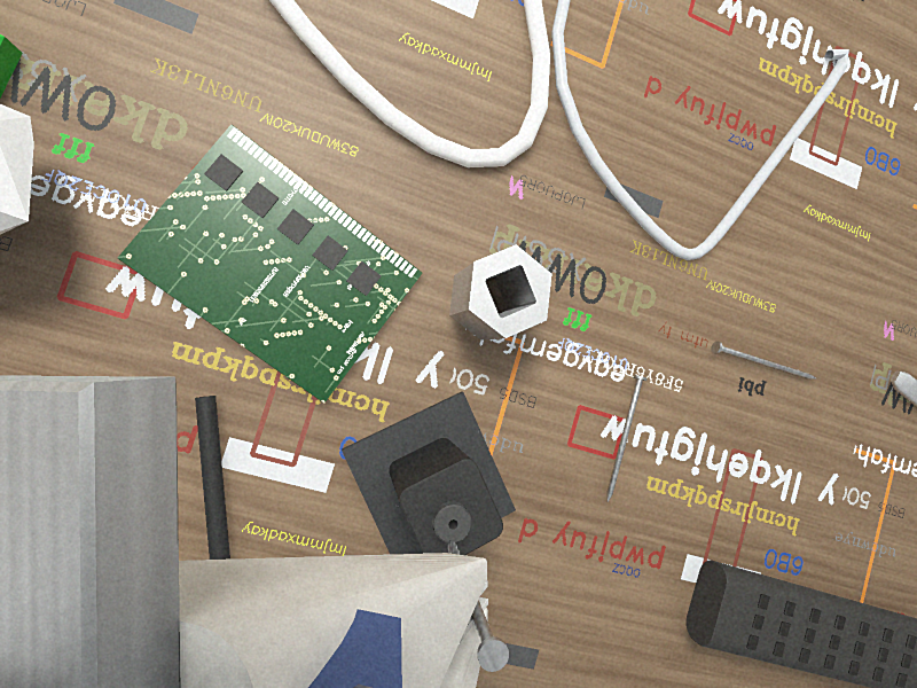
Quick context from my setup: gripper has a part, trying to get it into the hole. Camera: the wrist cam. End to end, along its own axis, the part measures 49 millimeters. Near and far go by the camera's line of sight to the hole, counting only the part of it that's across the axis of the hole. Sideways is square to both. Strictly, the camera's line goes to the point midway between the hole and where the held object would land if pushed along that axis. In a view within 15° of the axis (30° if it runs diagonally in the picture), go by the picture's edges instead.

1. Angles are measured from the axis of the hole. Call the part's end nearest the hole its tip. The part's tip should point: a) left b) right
a
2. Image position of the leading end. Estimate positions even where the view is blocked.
(449, 540)
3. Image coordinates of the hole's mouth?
(453, 524)
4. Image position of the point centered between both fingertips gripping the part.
(467, 588)
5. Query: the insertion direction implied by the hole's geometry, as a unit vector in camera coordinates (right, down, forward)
[-0.21, 0.01, 0.98]
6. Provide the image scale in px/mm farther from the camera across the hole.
3.5
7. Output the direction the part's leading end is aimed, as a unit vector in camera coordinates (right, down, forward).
[-0.16, -0.01, 0.99]
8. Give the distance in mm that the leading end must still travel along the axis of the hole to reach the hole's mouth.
11.9 mm
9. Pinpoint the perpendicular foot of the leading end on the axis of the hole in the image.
(462, 539)
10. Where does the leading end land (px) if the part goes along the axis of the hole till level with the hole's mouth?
(441, 525)
